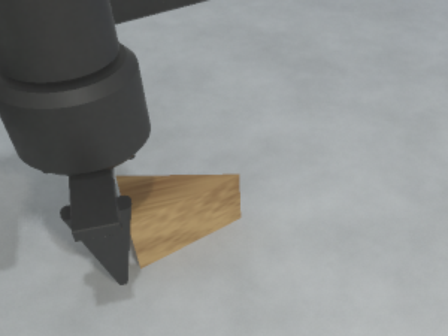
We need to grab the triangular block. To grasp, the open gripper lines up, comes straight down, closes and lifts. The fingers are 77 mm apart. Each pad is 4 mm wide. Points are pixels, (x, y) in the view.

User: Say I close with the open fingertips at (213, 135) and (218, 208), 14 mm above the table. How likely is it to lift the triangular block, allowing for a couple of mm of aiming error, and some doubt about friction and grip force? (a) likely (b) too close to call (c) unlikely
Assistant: c
